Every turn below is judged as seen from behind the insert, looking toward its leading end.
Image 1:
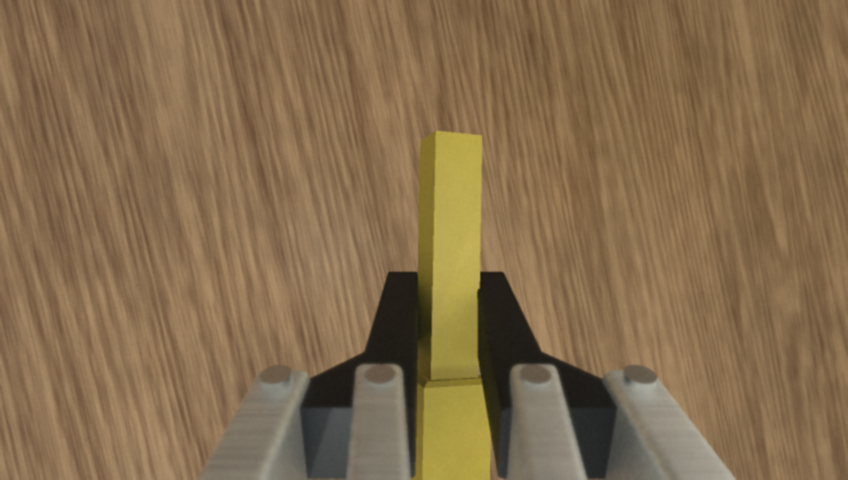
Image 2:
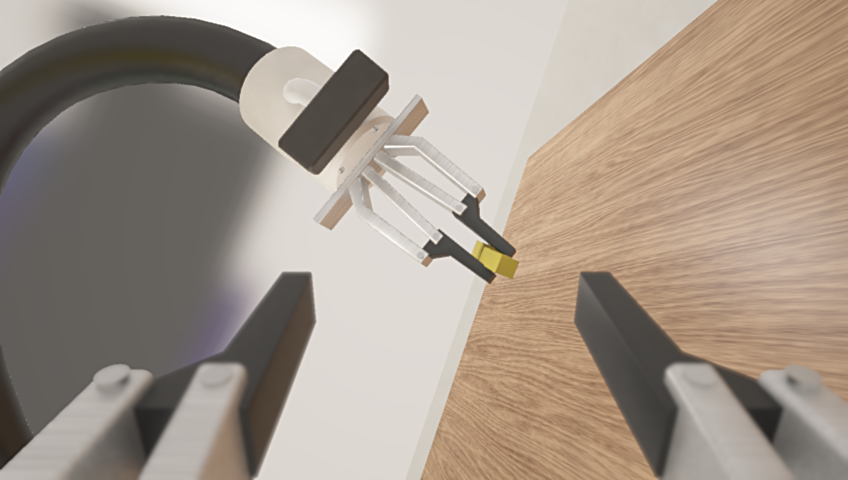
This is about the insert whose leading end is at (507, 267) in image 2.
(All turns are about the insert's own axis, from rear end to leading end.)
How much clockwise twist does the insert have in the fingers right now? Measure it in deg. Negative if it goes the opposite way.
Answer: 18
